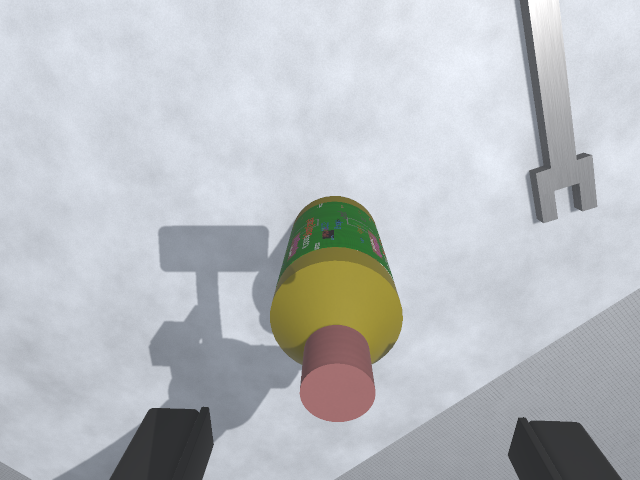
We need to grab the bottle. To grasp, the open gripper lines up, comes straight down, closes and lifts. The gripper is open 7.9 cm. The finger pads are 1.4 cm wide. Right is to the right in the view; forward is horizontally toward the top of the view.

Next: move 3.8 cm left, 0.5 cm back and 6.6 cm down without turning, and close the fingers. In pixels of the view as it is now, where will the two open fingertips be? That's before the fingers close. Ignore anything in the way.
[172, 304] and [353, 309]

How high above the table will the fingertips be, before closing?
12.4 cm

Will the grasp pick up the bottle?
No.
